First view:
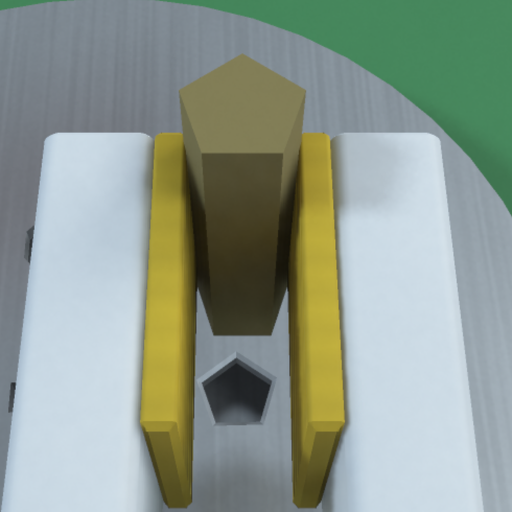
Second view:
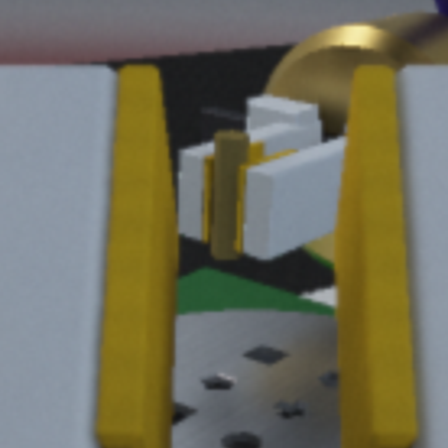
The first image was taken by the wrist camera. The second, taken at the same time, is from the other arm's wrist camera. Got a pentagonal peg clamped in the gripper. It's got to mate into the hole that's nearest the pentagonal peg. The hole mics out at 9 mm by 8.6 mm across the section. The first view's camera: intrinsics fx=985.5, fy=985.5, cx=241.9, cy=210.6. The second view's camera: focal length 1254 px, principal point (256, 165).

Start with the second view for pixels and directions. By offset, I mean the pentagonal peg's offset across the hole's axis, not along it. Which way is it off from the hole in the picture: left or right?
Right
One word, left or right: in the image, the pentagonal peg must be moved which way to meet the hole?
left
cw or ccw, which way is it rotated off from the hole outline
cw
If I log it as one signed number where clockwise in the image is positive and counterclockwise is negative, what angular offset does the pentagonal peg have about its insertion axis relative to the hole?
2°
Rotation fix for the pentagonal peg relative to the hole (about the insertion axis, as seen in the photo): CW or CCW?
CCW
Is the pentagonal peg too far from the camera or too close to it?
Too far from the camera, by 3 mm.
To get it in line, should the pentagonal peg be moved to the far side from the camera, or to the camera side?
To the camera side, 3 mm.
